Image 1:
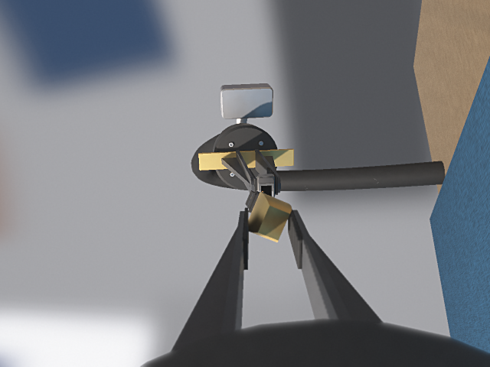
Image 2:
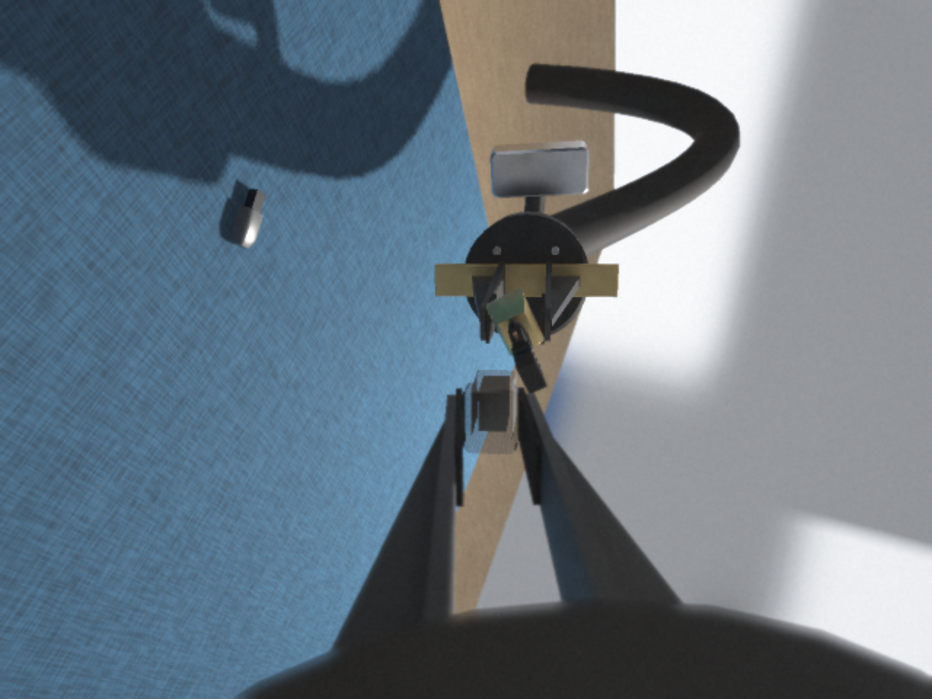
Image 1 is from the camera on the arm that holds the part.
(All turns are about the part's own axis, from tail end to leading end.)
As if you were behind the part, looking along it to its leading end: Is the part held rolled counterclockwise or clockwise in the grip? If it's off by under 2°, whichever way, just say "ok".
Clockwise
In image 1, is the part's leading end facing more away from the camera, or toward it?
Away
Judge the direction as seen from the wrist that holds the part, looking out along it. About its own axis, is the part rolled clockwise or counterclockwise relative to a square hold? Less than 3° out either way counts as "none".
Clockwise
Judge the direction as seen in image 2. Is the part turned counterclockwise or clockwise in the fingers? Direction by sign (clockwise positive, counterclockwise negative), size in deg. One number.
-25
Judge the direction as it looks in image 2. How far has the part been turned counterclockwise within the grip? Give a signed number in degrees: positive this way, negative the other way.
25
